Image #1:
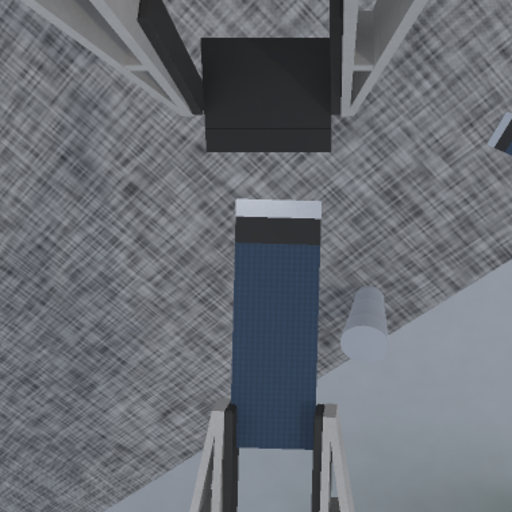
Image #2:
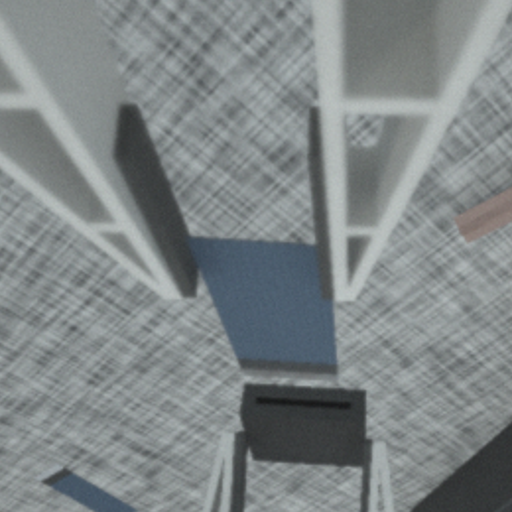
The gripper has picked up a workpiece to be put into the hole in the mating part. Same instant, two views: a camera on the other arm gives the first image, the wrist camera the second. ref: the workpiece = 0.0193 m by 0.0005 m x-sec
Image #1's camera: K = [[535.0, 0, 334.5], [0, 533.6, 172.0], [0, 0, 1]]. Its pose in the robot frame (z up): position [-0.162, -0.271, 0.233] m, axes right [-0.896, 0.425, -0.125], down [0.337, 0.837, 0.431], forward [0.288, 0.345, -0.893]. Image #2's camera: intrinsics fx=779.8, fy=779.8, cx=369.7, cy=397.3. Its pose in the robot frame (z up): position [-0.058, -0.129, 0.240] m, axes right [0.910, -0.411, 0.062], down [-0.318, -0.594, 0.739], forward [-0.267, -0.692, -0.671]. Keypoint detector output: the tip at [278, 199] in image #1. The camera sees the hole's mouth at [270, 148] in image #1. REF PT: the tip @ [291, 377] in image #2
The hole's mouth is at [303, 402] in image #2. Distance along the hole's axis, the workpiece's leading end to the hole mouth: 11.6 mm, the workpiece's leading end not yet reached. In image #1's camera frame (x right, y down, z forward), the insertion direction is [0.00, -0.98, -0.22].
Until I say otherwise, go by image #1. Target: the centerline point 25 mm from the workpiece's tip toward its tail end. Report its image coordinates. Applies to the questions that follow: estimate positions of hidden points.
[276, 309]
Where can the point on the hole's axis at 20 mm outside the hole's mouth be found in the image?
[273, 233]
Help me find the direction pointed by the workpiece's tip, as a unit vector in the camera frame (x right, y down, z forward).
[0.03, -1.00, -0.01]
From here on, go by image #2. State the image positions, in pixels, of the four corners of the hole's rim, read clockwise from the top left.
[256, 395], [351, 401], [350, 408], [255, 402]
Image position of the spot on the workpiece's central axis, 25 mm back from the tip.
[279, 330]
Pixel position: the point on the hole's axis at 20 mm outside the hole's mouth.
[295, 352]
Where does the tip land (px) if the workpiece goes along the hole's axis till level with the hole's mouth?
[295, 404]
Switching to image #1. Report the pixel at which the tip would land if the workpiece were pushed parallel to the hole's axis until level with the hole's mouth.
[277, 149]
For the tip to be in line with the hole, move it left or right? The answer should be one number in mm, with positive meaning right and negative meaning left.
-1
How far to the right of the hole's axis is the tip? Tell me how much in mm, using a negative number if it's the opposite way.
1
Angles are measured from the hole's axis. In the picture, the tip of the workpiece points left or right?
right
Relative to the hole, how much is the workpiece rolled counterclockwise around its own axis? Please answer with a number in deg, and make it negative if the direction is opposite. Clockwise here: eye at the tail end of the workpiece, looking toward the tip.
0.3
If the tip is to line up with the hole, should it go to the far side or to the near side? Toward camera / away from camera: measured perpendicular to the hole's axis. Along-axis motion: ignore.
far side
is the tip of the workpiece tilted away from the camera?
yes
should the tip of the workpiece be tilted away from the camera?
no
